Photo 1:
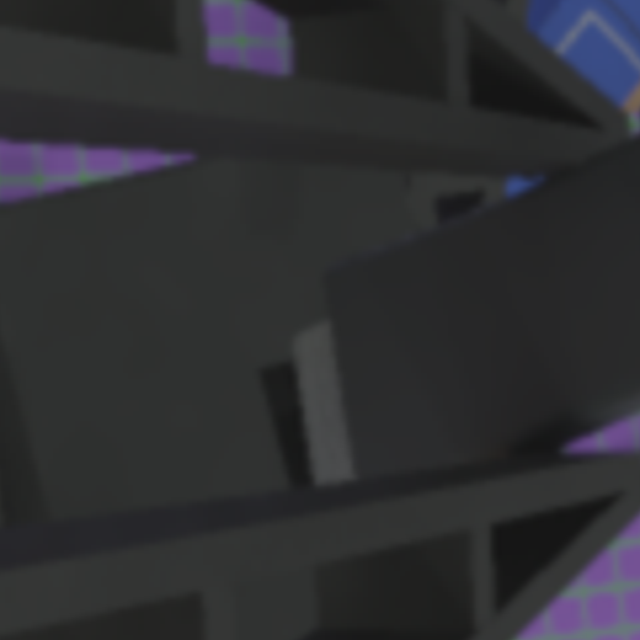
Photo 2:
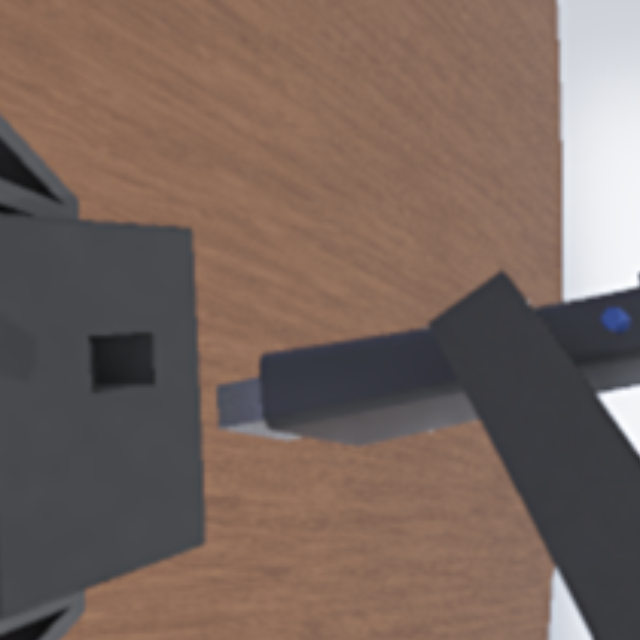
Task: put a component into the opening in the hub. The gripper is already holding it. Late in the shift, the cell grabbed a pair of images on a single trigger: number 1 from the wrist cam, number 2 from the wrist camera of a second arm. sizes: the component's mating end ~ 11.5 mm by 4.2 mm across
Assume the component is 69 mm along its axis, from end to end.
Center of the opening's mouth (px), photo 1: (311, 439)
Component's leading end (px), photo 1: (327, 414)
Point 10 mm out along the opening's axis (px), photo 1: (366, 431)
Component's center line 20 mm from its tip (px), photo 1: (484, 344)
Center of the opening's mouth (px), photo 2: (123, 361)
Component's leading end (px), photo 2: (249, 414)
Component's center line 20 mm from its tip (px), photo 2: (432, 379)
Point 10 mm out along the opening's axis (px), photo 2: (208, 359)
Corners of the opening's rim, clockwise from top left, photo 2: (88, 336), (152, 331), (155, 384), (91, 393)
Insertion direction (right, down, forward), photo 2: [-0.83, 0.02, 0.55]
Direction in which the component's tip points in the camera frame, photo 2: [-0.74, 0.17, 0.65]
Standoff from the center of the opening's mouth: 15.4 mm
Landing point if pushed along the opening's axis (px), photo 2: (114, 414)
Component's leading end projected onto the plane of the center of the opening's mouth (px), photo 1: (245, 428)
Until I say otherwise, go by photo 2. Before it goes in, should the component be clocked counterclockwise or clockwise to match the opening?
counterclockwise
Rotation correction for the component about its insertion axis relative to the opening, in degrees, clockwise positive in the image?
-12
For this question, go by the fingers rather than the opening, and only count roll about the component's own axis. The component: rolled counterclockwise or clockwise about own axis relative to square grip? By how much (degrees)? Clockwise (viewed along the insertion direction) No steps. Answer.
2 deg clockwise
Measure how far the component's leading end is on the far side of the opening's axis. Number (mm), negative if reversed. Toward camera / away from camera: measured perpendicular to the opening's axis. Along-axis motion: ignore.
-2.0
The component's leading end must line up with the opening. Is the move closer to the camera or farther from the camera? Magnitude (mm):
2.0 mm farther
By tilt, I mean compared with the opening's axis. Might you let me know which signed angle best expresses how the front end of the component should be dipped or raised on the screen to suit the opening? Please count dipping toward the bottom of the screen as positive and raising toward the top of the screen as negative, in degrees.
-9°
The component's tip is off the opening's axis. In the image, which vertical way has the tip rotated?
Down
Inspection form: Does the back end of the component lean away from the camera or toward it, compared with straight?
The back end leans 8° toward the camera.
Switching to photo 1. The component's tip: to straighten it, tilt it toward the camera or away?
Away, by 8°.
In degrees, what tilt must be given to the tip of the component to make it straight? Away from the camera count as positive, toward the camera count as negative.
+8°
